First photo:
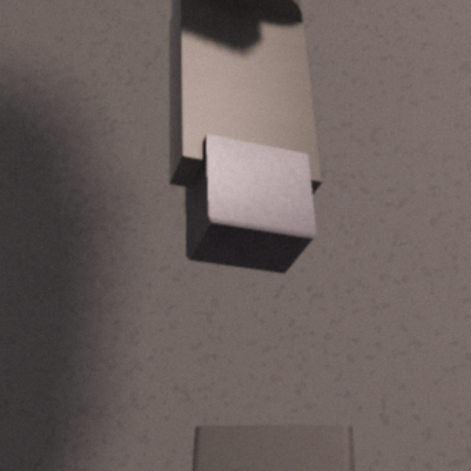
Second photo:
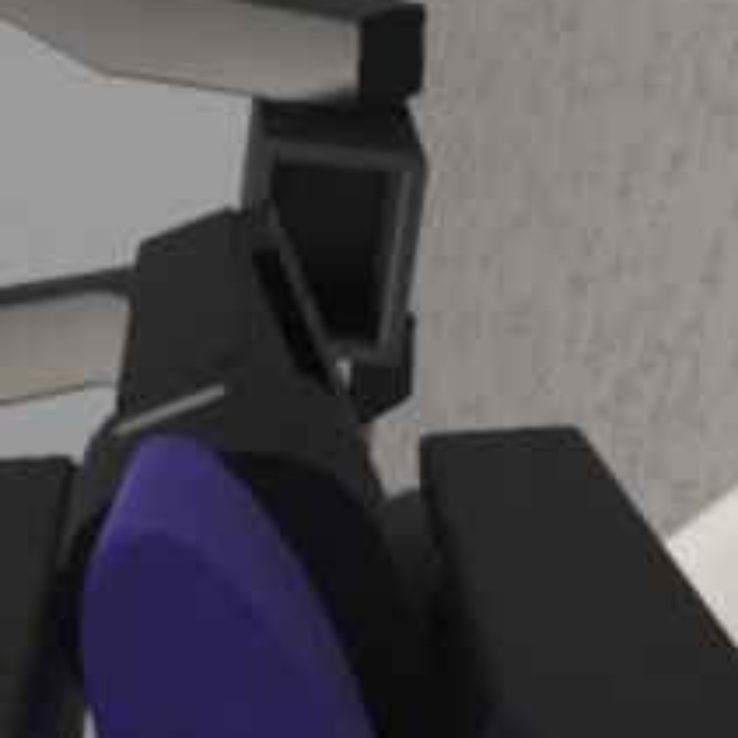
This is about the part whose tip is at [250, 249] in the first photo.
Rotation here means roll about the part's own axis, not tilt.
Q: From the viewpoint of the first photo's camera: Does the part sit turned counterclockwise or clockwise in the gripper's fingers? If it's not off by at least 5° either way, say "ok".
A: Clockwise
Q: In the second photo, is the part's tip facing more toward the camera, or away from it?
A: Away
